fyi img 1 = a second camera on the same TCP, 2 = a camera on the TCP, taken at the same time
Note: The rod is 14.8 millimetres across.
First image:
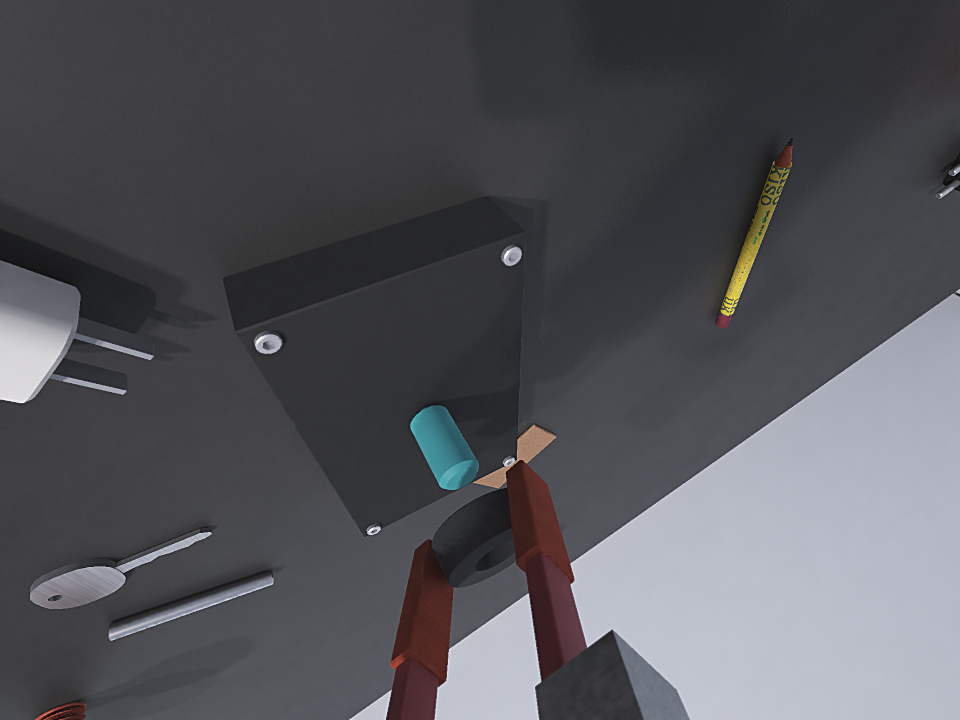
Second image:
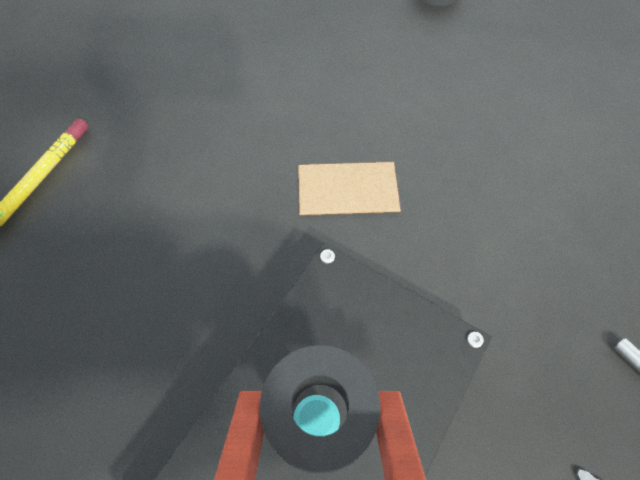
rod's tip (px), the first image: [462, 479]
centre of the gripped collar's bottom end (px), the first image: [479, 520]
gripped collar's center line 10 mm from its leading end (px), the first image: [495, 549]
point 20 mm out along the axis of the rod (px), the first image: [491, 532]
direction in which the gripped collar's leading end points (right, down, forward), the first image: [-0.47, -0.65, 0.60]
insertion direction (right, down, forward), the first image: [-0.47, -0.65, 0.60]
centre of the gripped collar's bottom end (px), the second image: [319, 412]
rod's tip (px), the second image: [316, 417]
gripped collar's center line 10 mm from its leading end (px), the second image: [319, 405]
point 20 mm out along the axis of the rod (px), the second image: [316, 406]
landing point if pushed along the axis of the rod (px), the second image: [319, 420]
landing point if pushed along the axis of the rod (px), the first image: [458, 481]
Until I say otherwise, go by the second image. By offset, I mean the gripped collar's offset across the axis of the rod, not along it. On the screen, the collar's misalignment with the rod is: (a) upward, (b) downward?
(b) downward
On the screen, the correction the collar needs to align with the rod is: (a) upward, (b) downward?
(a) upward
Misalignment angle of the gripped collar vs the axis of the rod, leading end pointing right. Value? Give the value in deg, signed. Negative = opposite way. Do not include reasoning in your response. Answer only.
0
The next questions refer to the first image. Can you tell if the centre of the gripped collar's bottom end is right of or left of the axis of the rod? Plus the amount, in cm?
0.1 cm left
